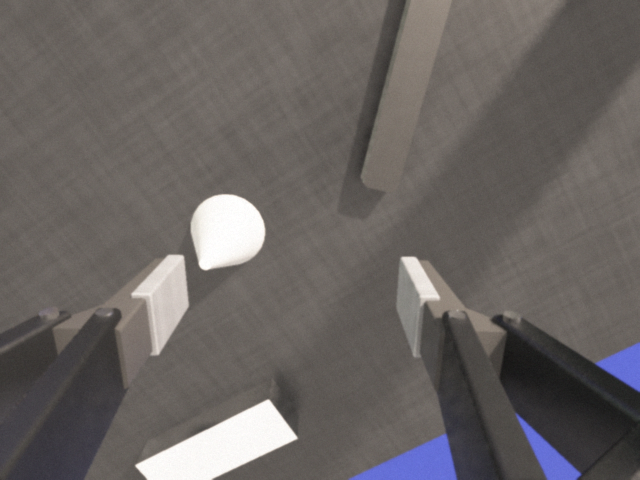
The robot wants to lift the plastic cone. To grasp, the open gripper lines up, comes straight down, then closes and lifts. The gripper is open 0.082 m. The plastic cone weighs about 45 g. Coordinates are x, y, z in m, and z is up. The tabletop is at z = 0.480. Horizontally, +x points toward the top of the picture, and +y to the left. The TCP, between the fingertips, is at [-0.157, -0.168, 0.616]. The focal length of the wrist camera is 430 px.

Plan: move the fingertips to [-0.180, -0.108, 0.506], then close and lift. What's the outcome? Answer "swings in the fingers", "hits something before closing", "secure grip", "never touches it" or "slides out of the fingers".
secure grip

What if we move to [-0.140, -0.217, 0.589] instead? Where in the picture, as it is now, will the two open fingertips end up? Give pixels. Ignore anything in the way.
[313, 219] and [502, 221]

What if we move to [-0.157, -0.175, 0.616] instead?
[203, 281] and [414, 283]
